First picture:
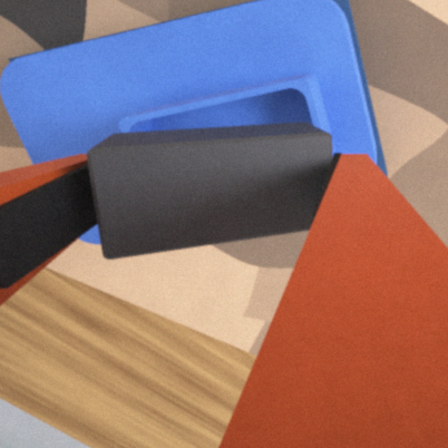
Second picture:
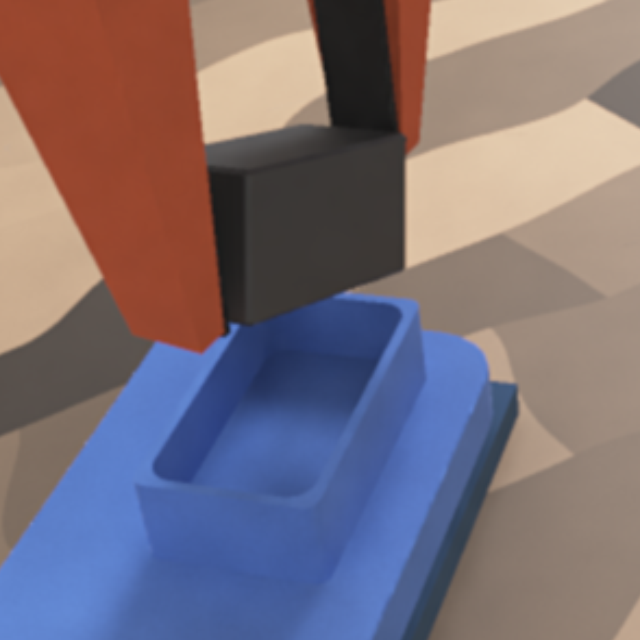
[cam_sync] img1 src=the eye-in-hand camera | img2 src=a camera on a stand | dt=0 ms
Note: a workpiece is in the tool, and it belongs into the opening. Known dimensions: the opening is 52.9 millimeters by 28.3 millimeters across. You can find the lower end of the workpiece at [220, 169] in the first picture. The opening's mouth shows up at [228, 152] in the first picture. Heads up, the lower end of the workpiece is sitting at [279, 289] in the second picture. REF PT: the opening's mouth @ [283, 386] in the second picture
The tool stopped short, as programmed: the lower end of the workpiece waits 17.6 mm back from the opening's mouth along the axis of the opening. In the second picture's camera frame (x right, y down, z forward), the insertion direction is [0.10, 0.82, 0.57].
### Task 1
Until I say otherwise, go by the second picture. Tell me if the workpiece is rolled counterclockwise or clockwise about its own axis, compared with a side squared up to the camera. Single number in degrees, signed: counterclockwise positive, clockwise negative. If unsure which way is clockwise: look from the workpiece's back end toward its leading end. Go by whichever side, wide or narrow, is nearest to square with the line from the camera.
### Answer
-34.9

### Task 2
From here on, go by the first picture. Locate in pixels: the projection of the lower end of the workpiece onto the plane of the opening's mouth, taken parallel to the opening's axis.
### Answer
[240, 150]

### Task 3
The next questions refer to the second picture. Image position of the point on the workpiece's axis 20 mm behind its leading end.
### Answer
[278, 170]

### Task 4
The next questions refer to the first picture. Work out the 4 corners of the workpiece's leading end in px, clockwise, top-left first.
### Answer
[113, 136], [305, 124], [309, 197], [125, 220]

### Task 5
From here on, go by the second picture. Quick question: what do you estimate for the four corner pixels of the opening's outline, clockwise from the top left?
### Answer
[262, 290], [408, 305], [307, 500], [143, 477]

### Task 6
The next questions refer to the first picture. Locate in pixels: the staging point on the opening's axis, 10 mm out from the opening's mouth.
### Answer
[216, 162]

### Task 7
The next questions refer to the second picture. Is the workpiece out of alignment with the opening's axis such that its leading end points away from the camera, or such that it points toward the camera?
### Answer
Toward

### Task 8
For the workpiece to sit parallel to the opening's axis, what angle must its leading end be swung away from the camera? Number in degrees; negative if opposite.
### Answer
+20.5

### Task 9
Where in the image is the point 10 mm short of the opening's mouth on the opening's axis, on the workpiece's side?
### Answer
[274, 339]

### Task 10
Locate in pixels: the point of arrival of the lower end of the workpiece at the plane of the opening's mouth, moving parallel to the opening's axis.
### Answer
[293, 373]

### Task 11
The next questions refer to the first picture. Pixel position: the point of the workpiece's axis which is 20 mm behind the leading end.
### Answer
[224, 188]

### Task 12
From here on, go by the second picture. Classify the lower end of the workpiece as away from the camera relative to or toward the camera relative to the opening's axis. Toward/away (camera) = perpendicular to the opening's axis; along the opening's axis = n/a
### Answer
Away

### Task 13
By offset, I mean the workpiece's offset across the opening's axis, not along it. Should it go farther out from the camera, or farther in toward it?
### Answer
Farther in toward the camera, 3 mm.

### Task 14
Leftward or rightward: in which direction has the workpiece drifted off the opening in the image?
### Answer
Rightward

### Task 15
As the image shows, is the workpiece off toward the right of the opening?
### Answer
Yes

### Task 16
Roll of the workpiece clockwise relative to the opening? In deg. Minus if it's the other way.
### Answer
+12.3

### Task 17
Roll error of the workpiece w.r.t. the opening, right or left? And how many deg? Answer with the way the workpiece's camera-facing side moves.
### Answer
Left, 12.3°

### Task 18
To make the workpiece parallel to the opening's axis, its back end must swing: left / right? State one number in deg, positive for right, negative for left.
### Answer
-8.8

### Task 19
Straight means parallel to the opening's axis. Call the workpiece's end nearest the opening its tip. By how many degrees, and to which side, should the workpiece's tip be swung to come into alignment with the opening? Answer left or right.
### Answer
8.8 degrees, right

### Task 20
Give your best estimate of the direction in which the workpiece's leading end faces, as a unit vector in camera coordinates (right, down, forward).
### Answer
[-0.01, 0.97, 0.23]
